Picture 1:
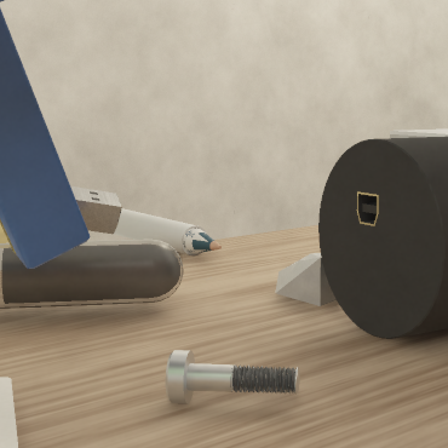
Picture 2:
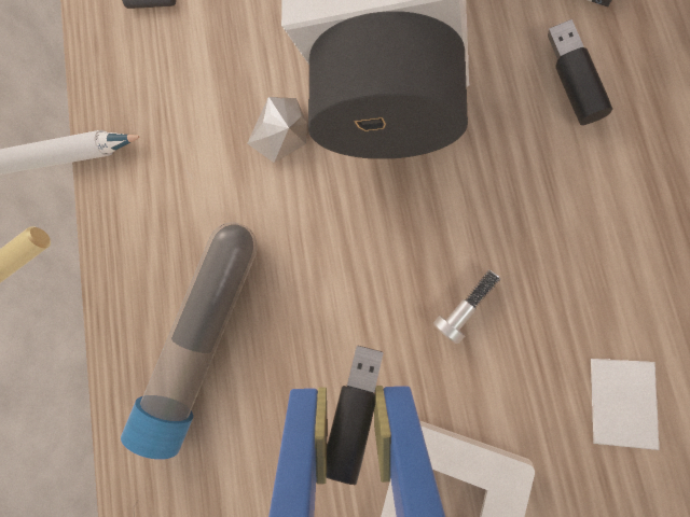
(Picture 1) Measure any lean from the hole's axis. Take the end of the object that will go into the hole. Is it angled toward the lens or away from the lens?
Toward the lens
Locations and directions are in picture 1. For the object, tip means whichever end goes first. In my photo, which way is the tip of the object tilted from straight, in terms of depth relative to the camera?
Toward the camera
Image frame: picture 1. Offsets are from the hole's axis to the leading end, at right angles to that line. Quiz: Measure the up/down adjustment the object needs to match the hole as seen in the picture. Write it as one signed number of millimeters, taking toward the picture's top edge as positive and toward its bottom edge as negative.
-3.7 mm
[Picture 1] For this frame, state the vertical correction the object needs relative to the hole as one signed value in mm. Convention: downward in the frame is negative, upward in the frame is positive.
-3.7 mm
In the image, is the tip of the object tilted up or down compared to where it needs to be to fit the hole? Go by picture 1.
down
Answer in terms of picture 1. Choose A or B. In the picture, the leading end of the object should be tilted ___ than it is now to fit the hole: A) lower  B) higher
B
